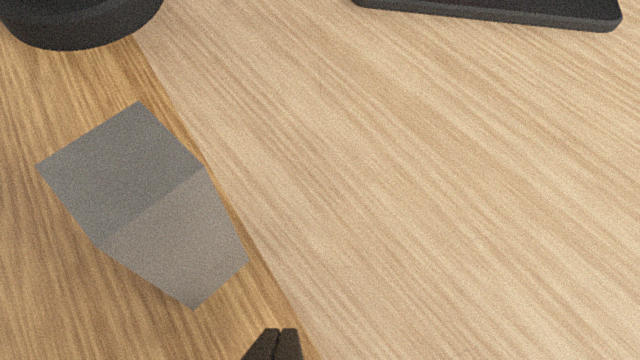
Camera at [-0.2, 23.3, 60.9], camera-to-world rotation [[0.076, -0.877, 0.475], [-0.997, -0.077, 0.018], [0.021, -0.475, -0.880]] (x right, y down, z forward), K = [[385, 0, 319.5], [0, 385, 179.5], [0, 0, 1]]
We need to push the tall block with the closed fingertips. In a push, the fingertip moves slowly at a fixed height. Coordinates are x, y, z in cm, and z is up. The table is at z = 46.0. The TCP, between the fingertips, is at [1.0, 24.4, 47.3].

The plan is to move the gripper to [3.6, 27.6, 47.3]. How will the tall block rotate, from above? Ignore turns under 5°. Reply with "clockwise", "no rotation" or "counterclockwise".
no rotation

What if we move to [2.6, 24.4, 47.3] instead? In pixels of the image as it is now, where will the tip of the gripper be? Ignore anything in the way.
[288, 294]
